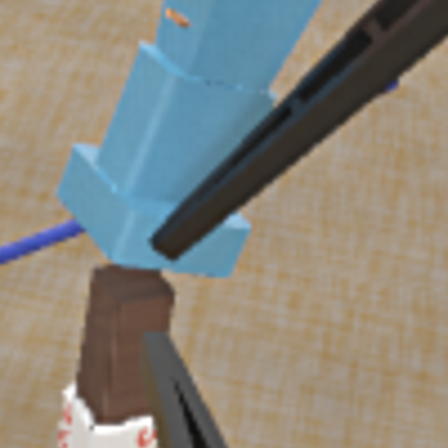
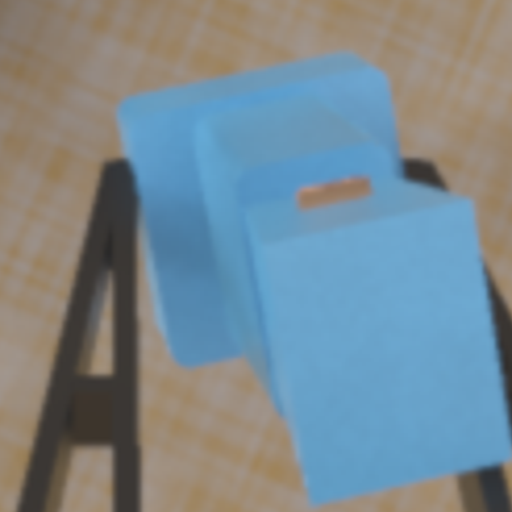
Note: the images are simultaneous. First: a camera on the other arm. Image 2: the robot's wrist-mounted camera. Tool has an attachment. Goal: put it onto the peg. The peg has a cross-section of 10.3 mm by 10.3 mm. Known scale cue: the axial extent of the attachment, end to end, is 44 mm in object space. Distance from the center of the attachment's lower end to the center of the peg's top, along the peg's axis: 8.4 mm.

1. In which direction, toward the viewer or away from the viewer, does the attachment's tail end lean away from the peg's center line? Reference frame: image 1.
away
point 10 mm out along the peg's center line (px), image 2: x=261, y=192
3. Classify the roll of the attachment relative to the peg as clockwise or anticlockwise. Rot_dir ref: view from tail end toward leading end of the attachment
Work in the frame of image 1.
clockwise
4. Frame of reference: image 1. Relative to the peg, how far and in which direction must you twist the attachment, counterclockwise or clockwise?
Twist it 3° counterclockwise.
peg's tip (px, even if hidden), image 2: x=252, y=197
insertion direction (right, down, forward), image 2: [0.00, 0.13, 0.99]
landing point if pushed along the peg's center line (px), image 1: x=134, y=281
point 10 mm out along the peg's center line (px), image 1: x=142, y=227
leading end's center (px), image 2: x=259, y=194
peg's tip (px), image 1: x=134, y=281
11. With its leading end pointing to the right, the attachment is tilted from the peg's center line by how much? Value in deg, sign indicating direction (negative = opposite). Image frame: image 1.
-13
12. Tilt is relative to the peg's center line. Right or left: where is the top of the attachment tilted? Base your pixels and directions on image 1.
right
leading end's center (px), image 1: x=141, y=236
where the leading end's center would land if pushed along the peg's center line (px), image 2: x=252, y=197
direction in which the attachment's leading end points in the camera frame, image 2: [-0.12, -0.15, 0.98]
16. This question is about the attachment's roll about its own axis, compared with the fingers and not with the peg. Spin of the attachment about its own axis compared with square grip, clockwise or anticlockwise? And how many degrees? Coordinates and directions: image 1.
anticlockwise, 11 deg
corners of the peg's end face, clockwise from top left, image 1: x=89, y=268, x=147, y=257, x=179, y=294, x=119, y=306
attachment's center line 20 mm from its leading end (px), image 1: x=190, y=117
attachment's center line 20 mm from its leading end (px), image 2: x=309, y=255
